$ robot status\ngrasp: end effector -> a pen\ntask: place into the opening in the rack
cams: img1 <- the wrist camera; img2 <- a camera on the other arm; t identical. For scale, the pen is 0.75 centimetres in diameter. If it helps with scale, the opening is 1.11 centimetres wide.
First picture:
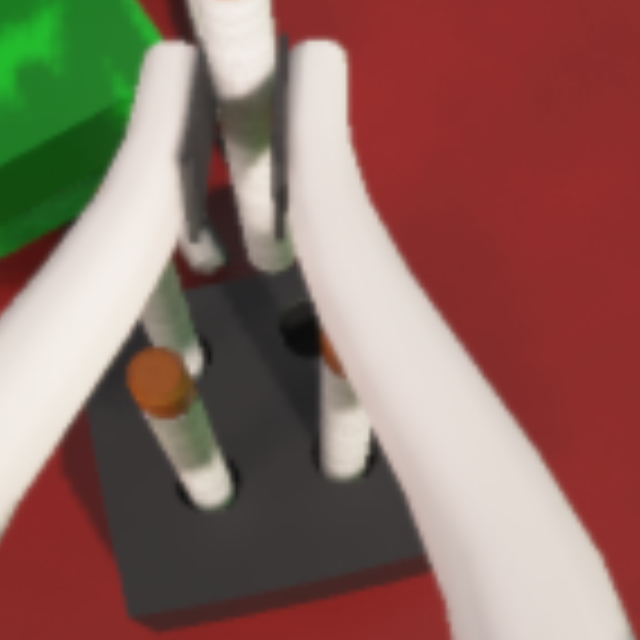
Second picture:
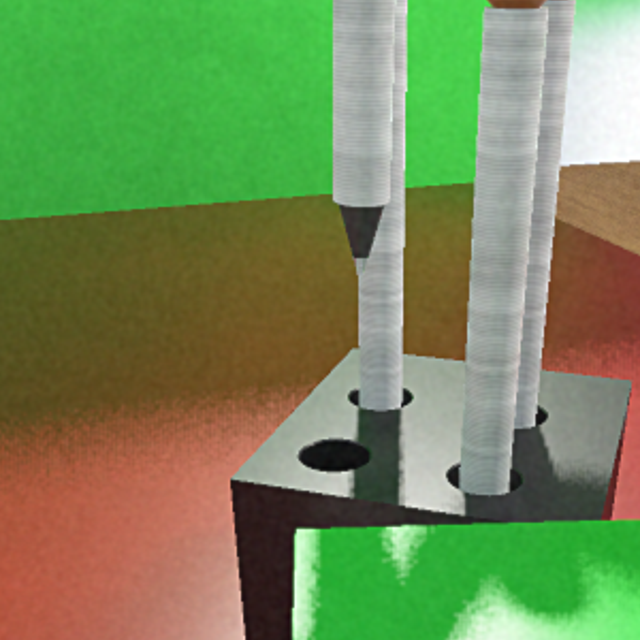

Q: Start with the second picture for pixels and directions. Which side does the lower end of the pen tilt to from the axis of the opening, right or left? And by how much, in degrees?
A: Left, 1°

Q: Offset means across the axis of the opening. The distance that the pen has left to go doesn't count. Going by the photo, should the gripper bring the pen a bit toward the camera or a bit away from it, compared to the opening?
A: A bit away from the camera, 3.1 mm.

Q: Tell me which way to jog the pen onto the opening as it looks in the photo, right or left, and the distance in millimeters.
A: Left, 4.2 millimeters
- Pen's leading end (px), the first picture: (276, 271)
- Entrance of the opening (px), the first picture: (311, 328)
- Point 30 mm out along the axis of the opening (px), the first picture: (309, 271)
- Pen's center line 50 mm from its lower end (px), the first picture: (253, 132)
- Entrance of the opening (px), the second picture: (335, 454)
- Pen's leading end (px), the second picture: (360, 274)
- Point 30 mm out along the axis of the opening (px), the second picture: (329, 262)
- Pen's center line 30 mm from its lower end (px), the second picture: (363, 26)
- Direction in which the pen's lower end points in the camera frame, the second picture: [-0.03, 0.84, 0.54]
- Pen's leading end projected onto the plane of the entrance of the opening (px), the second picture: (362, 463)
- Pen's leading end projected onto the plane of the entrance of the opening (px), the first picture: (281, 326)

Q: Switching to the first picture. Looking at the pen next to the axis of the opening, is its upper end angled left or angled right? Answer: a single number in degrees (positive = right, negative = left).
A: -1

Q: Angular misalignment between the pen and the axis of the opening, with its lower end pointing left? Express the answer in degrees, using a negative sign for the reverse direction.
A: -1
